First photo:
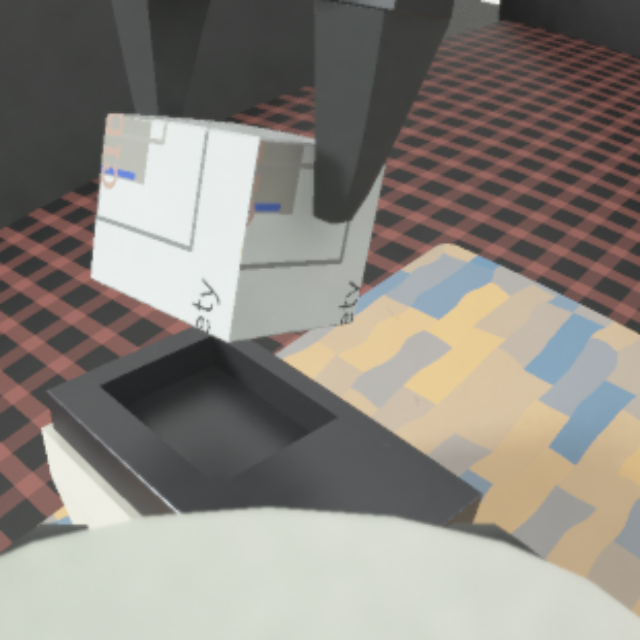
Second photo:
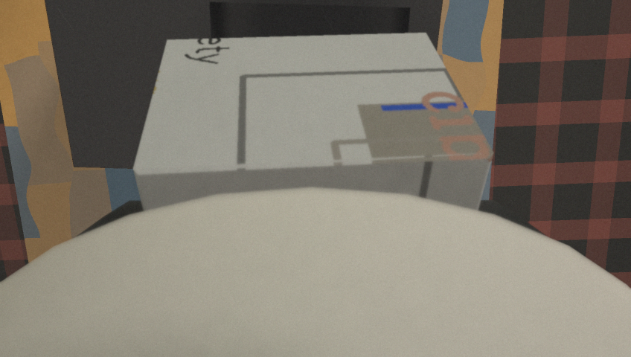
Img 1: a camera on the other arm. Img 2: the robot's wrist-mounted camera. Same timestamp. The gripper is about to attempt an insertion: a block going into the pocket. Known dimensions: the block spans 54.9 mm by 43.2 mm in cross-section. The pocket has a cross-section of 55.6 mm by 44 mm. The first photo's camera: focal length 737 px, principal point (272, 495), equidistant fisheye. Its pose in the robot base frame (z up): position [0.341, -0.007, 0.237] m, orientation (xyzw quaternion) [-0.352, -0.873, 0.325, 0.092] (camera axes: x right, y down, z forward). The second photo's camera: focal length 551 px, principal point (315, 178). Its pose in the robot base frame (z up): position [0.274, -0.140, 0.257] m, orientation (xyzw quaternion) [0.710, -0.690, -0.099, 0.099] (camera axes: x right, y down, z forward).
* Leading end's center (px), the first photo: (219, 299)
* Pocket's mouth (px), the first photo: (215, 400)
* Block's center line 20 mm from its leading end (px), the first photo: (229, 224)
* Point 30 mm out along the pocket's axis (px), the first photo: (215, 309)
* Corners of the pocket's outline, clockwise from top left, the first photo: (98, 385), (214, 334), (338, 417), (217, 486)
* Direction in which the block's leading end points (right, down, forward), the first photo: [-0.16, 0.85, 0.50]
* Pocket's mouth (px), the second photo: (308, 82)
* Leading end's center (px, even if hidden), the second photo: (299, 120)
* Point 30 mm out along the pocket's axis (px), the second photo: (305, 115)
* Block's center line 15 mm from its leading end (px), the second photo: (304, 158)
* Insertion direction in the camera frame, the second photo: [0.01, -0.42, 0.91]
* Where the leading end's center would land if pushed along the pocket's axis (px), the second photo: (303, 82)
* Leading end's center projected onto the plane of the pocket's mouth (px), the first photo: (218, 402)

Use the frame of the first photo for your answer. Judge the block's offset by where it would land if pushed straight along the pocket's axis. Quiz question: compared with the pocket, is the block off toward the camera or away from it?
Toward it

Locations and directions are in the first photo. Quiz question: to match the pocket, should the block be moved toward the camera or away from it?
Away from it

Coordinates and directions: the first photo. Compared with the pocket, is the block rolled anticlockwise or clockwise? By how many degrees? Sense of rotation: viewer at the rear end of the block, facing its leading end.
1 deg anticlockwise

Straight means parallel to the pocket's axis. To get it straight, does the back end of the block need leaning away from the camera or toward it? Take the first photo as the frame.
Toward the camera

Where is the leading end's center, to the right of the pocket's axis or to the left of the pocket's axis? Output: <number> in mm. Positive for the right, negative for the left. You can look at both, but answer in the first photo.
0.9

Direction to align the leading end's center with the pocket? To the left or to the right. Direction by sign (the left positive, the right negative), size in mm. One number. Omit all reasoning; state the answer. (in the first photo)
0.9
